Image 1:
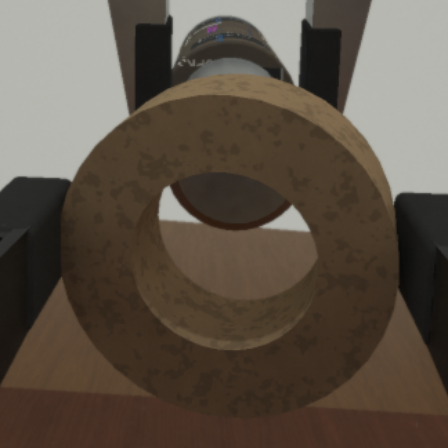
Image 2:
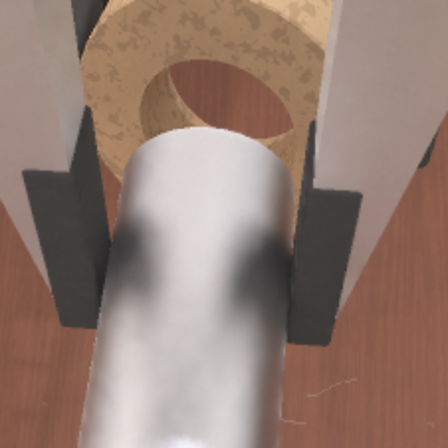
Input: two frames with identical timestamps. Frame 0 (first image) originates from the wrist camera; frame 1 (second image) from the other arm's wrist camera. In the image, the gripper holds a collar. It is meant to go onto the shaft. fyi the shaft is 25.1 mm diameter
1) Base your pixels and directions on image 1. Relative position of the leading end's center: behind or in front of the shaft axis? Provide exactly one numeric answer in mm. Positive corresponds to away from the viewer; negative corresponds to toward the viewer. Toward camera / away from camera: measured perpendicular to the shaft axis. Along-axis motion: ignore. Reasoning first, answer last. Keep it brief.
Image 1: leading end at x=240, y=222, shaft at x=237, y=164
Image 2: leading end at x=217, y=134, shaft at x=209, y=183
Let g be the gap along the axis, d the offset away from image 1's camera, and s the offset to the right in image 1
s ≈ -0.6 mm
In image 1 it looks 8.9 mm out along the axis: 0.26 g + 0.97 d + 0.01 s = 8.9
In image 2 it looks 7.5 mm out along the axis: 0.74 g - 0.67 d + 0.03 s = 7.5
Solving: g = 14.9 mm, d = 5.2 mm
Answer: 5.2

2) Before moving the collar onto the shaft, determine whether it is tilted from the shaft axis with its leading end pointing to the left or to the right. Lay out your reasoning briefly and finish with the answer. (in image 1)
Leading end at x=240, y=222
10 mm back along its center line: x=228, y=249
If it were straight, that would be at x=242, y=245
The difference has a component of 14.3 px to the left
At about 7.1 px/mm, that's 14.3 / 7.1 = 2.0 mm
Its back end leans asin(2.0 / 10) = 12° that way, so its leading end points to the right
Answer: right

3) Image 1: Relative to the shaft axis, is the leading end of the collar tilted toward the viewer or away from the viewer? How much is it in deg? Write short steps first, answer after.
Leading end at x=240, y=222
10 mm back along its center line: x=228, y=249
If it were straight, that would be at x=242, y=245
The difference has a component of 2.5 px away from the viewer
At about 6.77 px/mm, that's 2.5 / 6.77 = 0.4 mm
Its back end leans asin(0.4 / 10) = 2° that way, so its leading end points toward the viewer
Answer: 2° toward

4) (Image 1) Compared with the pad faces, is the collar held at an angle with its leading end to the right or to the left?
right
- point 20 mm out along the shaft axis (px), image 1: x=241, y=199
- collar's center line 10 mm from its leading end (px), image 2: x=234, y=92
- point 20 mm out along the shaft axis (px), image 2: x=221, y=82
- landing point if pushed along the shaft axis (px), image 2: x=208, y=208
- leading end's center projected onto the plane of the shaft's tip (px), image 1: x=237, y=194

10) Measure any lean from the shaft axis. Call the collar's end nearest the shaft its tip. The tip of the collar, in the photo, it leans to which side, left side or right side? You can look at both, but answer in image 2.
left

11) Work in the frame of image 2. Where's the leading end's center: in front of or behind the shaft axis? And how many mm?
5.3 mm behind

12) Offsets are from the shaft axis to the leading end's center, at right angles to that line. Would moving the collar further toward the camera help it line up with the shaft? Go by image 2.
Yes
